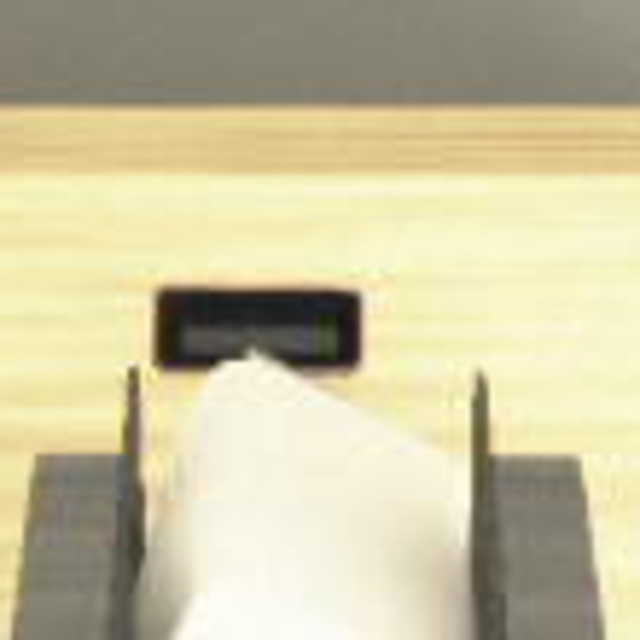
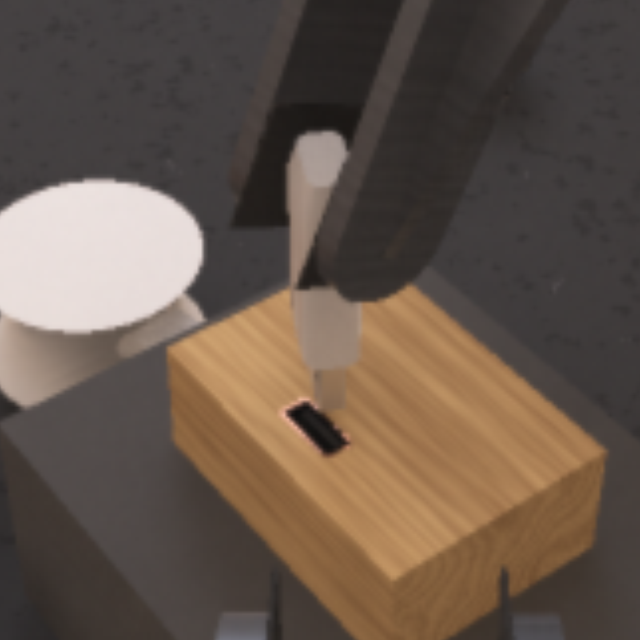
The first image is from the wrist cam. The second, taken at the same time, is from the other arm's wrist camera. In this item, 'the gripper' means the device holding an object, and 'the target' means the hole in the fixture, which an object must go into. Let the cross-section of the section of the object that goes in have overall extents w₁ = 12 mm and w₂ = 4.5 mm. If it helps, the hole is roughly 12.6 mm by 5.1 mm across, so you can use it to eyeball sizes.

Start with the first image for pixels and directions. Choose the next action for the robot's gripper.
Twist the object 26° anticlockwise, as seen from its back end. Shift the object 4 mm to the left and 5 mm toward the top of the picture. Then push it straight in.
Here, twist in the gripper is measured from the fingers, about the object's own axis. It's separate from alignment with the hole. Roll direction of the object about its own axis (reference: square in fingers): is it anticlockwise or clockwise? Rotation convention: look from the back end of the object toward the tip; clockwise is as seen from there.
clockwise
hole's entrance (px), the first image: (258, 329)
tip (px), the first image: (322, 423)
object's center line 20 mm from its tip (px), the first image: (314, 515)
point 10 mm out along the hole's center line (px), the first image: (256, 371)
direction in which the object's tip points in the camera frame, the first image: [0.07, -0.03, 1.00]
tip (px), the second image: (325, 385)
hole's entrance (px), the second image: (316, 427)
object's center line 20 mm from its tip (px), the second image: (325, 299)
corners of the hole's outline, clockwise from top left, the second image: (281, 412), (306, 399), (351, 443), (326, 457)
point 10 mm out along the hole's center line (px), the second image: (316, 384)
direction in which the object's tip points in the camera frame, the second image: [0.01, 0.76, 0.65]
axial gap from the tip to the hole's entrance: 4 mm
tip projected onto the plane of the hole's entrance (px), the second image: (325, 401)
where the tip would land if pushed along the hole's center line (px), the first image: (322, 406)
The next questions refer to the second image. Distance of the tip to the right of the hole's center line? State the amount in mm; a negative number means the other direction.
+2
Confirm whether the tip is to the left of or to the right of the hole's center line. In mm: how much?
2 mm right
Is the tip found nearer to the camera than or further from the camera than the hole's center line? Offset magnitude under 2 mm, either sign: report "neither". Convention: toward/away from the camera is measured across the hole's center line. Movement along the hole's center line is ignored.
further
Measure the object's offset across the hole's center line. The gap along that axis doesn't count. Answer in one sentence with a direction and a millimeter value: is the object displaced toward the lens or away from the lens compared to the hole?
It is displaced 6 mm away from the lens.
